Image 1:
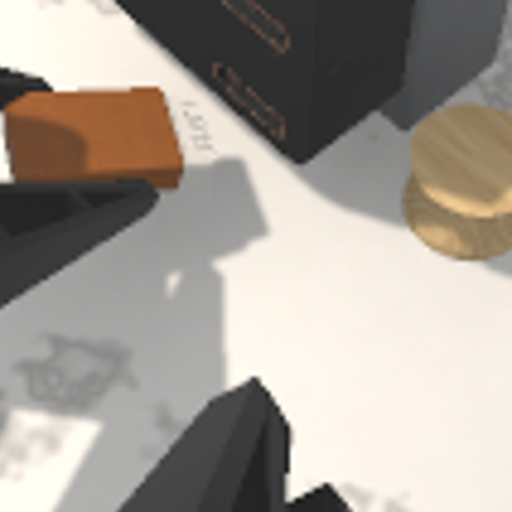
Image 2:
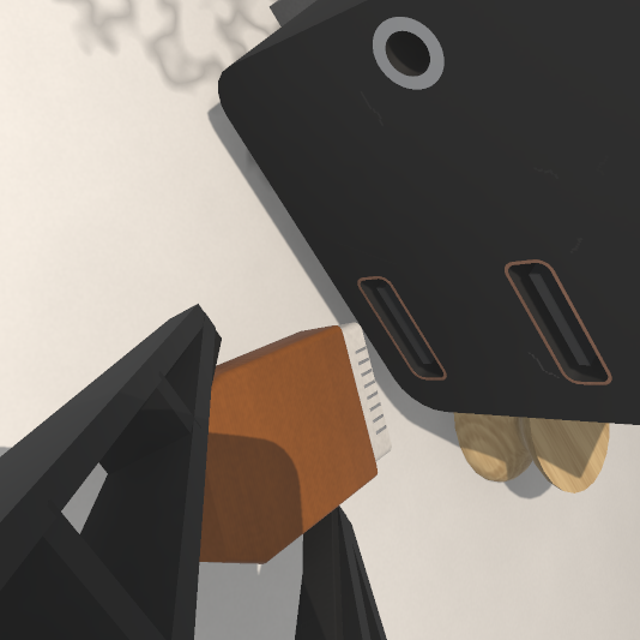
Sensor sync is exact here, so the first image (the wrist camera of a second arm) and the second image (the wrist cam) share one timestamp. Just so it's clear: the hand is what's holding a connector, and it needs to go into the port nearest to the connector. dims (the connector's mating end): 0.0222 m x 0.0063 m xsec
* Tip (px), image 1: (202, 135)
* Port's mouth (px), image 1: (249, 100)
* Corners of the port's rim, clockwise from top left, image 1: (216, 62), (282, 120), (282, 139), (217, 81)
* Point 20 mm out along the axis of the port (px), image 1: (183, 147)
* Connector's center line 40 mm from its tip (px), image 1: (26, 146)
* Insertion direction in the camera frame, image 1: [0.73, -0.52, 0.45]
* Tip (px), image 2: (361, 387)
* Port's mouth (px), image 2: (402, 329)
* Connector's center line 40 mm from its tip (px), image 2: (209, 475)
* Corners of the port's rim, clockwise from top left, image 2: (356, 280), (385, 277), (447, 377), (417, 377)
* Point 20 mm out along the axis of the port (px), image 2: (343, 409)
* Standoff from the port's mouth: 14.5 mm
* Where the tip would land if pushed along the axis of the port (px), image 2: (403, 330)
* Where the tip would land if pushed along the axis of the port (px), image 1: (250, 101)
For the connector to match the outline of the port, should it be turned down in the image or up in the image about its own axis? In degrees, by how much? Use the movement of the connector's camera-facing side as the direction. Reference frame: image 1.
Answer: 0°
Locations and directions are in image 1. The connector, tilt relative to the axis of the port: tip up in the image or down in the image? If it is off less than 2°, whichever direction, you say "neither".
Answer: Down
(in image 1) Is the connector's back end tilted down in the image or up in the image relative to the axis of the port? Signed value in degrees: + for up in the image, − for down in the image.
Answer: 30
